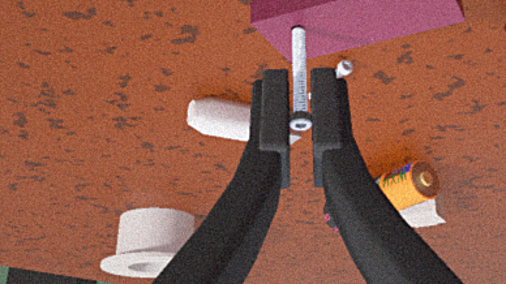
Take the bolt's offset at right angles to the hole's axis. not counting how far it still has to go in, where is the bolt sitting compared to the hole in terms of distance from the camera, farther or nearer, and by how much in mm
nearer, 1 mm

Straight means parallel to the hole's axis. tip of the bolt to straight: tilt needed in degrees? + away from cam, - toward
-8°

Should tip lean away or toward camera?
toward

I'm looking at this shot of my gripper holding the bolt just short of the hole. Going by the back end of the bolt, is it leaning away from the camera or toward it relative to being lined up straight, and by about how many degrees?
Toward the camera, 8°
